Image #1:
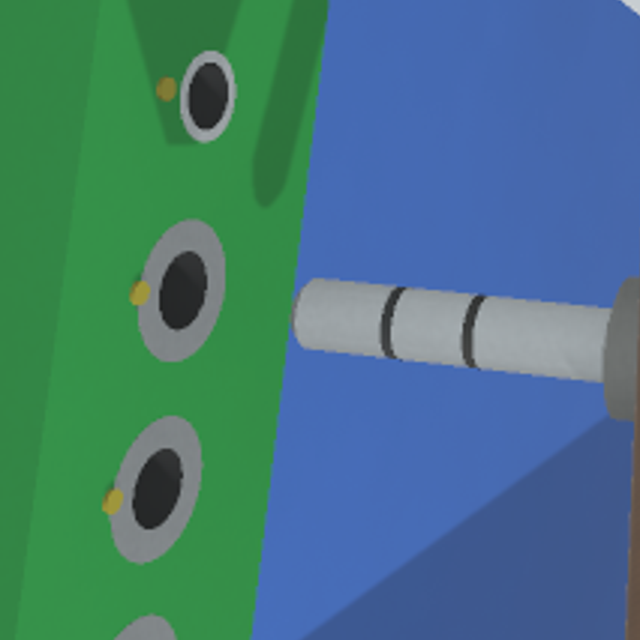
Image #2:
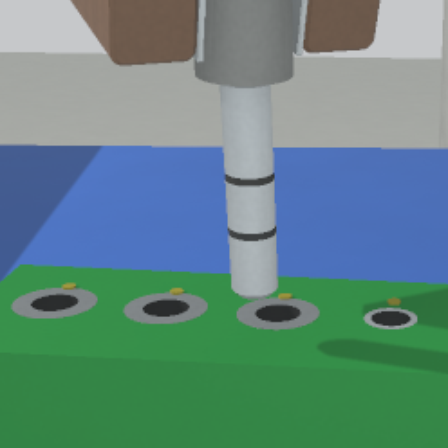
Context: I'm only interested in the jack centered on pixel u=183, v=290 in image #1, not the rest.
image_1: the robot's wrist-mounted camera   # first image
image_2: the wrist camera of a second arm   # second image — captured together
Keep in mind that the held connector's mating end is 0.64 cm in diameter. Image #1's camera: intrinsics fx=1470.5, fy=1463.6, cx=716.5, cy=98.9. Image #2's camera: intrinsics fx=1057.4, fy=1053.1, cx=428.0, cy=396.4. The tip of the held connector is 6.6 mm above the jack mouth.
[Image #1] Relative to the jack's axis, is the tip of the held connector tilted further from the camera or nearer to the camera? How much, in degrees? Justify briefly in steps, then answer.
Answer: If it were straight, the held connector would be seen about 60° from end-on
It's seen about 63° from end-on
Its back end leans 63 - 60 = 3° further from the camera, so its tip points nearer to the camera
Answer: 3 degrees nearer

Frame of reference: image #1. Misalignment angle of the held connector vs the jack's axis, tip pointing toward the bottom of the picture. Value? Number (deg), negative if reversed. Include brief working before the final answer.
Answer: Tip at (302, 312)
30 mm back along its center line: (623, 347)
If it were straight, that would be at (617, 353)
The difference has a component of 6.4 px toward the top of the picture
At about 11.87 px/mm, that's 6.4 / 11.87 = 0.5 mm
Its back end leans asin(0.5 / 30) = 1° that way, so its tip points toward the bottom of the picture
Answer: 1

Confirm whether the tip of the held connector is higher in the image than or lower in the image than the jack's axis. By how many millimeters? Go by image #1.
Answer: 0.5 mm lower

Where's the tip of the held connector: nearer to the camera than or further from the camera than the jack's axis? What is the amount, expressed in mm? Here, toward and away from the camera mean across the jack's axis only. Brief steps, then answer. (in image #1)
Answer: Image #1: tip at (302, 312), jack at (183, 290)
Image #2: tip at (255, 292), jack at (278, 313)
Let g be the gap along the axis, d the offset away from image #1's camera, and s the offset downward in image #1
s ≈ 0.5 mm
In image #1 it looks 10.3 mm out along the axis: 0.83 g + 0.56 d = 10.3
In image #2 it looks 2.9 mm out along the axis: 0.92 g - 0.37 d + 0.11 s = 2.9
Solving: g = 6.6 mm, d = 8.7 mm
Answer: 8.7 mm further
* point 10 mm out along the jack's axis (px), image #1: (287, 303)
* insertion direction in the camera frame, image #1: [-0.96, -0.08, 0.26]
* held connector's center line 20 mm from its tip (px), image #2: (248, 152)
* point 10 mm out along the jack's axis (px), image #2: (275, 249)
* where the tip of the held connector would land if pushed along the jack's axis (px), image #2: (257, 336)
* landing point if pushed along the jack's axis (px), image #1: (238, 303)
